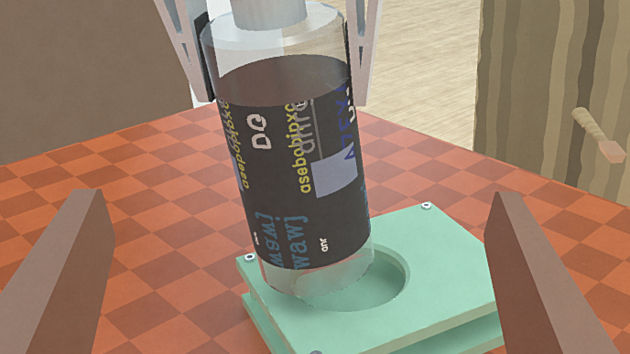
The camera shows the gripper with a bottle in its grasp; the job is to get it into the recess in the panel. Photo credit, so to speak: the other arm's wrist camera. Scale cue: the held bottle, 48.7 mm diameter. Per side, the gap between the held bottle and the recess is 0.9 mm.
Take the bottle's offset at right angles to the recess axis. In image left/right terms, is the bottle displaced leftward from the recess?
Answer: Yes
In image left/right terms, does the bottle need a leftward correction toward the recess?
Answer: No
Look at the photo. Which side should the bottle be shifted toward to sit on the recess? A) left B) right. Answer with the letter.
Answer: B
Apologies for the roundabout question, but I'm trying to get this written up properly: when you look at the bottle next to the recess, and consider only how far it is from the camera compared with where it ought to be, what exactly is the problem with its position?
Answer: It's too close to the camera
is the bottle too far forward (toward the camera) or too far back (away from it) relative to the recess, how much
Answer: too far forward, 6 mm
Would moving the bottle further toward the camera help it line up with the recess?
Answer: No
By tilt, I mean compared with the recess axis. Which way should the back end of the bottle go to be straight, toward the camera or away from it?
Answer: Away from the camera, by 3°.
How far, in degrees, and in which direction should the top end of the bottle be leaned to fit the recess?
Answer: 4° to the right
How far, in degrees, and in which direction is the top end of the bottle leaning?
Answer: 4° to the left
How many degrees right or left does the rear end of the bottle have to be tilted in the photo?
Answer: 4° right.
